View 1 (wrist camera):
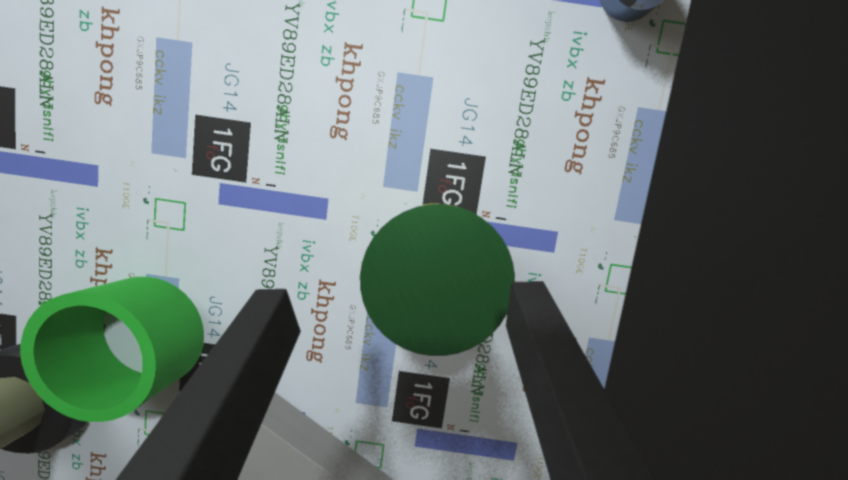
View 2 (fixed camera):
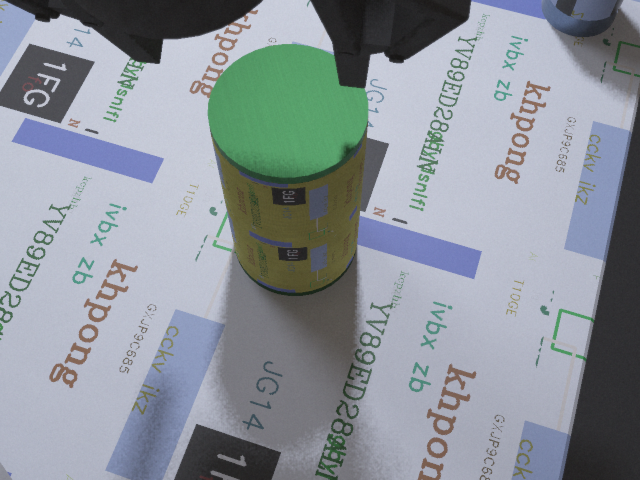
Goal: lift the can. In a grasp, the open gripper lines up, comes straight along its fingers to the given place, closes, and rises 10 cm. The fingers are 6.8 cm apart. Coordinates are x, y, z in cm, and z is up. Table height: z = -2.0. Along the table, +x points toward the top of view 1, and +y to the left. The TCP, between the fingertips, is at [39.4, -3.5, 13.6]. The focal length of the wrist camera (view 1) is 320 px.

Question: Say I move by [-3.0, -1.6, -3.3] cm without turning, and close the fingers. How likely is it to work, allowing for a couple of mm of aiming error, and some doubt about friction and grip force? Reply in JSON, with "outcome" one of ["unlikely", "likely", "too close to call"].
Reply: {"outcome": "unlikely"}

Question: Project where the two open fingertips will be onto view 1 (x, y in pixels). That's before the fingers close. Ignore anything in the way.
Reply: [366, 352] and [524, 348]

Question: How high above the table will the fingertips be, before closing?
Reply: 12.3 cm
